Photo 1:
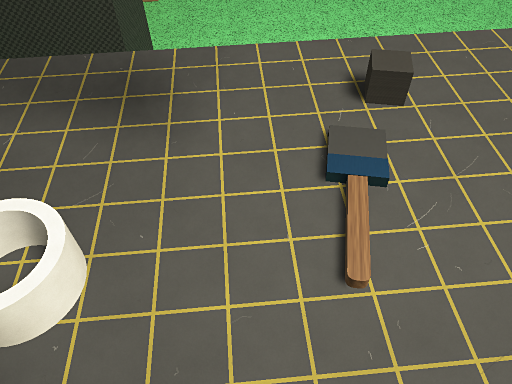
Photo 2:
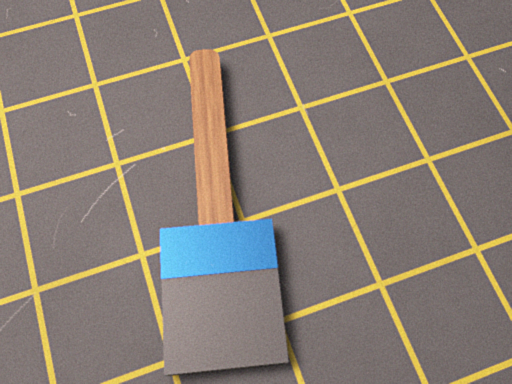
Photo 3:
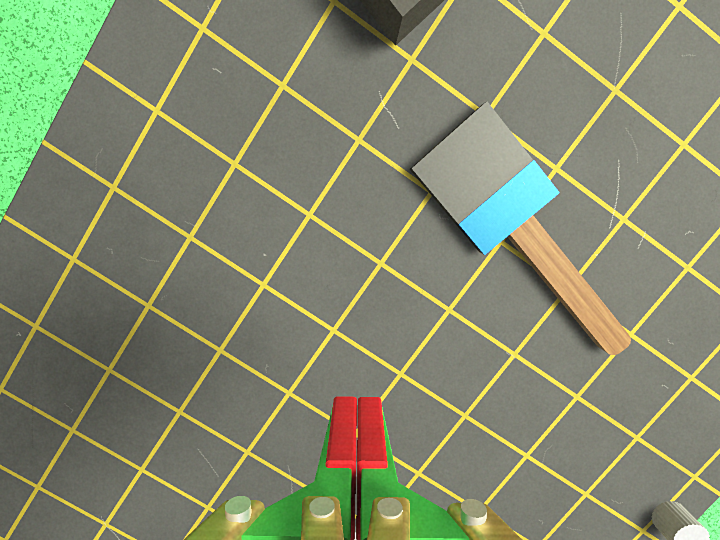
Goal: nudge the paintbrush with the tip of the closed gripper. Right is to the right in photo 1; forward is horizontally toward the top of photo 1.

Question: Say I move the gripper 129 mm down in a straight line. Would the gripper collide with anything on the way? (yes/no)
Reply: no
